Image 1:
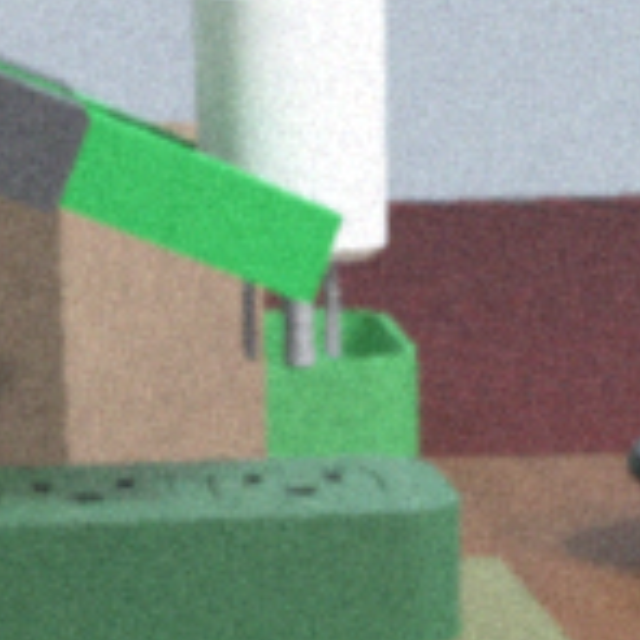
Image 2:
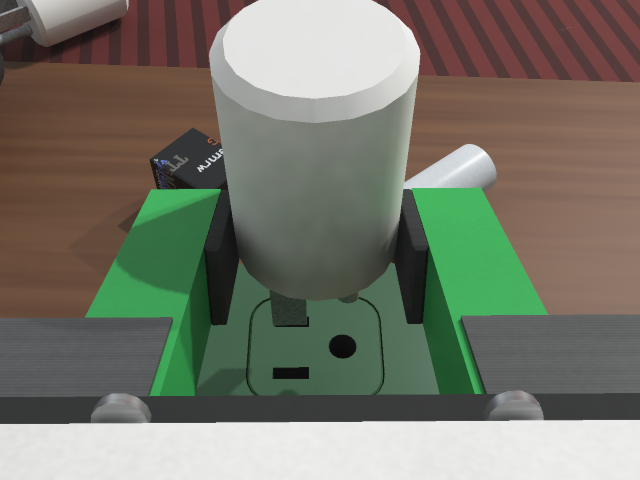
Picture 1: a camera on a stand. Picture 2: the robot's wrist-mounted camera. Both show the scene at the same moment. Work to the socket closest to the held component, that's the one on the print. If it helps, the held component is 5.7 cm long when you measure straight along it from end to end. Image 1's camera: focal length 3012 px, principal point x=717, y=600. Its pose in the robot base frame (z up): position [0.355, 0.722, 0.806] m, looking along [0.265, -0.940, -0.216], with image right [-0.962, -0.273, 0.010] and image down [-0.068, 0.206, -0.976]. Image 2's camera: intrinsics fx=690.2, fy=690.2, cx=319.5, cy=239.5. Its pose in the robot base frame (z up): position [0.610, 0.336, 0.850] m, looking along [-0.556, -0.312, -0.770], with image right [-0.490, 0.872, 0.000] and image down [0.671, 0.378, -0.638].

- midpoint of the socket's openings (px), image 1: x=296, y=484
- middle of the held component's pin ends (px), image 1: x=294, y=361
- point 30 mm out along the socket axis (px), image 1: x=292, y=290
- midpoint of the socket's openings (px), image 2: x=315, y=346
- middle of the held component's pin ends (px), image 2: x=317, y=294
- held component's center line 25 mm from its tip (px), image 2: x=316, y=207
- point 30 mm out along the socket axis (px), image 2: x=314, y=260
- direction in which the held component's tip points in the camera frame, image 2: [0.00, 0.64, 0.77]
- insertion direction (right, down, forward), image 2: [0.00, 0.64, 0.77]
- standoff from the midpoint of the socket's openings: 19.1 mm
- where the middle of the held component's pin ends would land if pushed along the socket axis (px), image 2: x=317, y=346
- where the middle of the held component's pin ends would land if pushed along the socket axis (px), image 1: x=297, y=484
